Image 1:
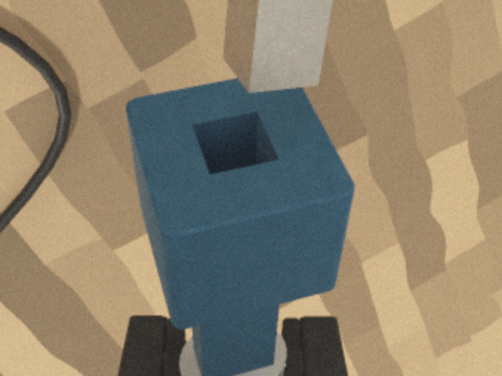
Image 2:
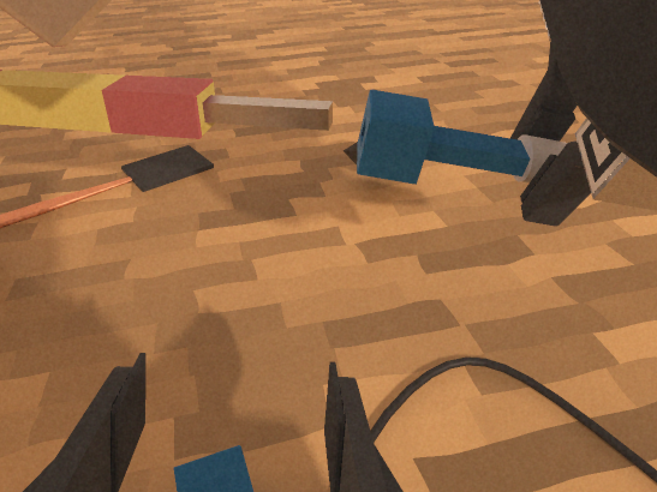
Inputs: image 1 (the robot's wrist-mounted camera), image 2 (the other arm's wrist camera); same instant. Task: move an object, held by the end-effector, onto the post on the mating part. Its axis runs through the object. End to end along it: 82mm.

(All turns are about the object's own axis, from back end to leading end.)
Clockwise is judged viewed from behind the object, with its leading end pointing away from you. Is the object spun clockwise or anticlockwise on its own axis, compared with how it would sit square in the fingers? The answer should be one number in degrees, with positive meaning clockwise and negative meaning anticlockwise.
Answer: +16.8
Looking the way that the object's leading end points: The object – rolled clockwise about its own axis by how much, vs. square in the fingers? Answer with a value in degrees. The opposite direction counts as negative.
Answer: +16.8
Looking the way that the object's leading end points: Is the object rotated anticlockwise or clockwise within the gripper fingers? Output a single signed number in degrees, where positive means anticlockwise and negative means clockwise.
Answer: -16.8
